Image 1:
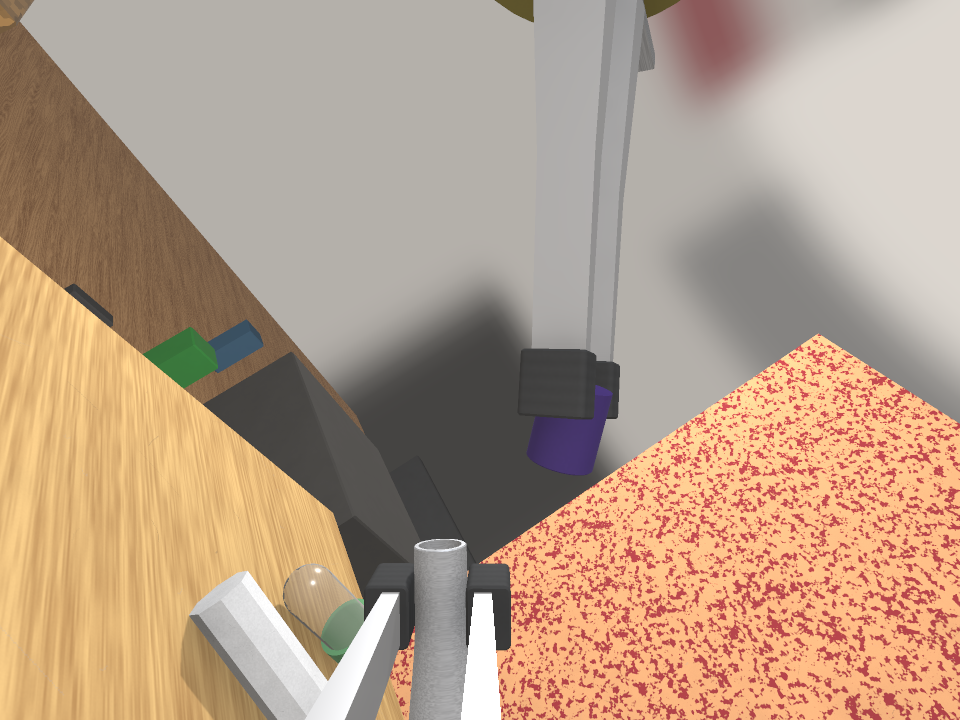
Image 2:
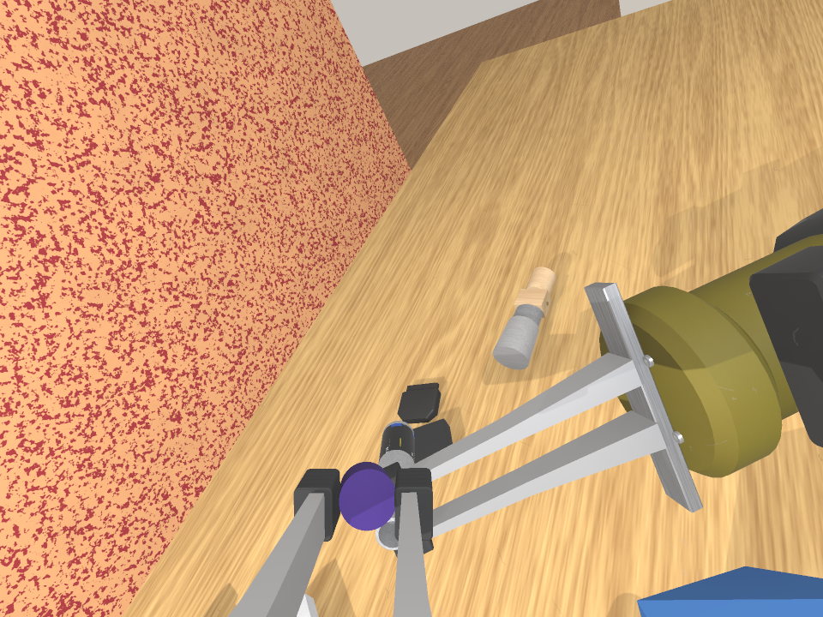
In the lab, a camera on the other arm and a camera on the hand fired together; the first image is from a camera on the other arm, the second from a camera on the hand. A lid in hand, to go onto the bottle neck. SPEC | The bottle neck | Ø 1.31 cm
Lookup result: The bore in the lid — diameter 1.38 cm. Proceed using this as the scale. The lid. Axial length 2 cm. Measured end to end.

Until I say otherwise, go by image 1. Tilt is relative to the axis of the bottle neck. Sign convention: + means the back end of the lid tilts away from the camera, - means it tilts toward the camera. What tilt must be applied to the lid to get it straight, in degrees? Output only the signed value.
+15
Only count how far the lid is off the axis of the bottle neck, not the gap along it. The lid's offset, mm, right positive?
30.0 mm
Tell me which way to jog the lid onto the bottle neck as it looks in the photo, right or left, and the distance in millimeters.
Left, 30.0 millimeters
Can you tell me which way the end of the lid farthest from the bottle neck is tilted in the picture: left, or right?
Right
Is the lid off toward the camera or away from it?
toward
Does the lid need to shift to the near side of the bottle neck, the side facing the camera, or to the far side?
far
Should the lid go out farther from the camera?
Yes
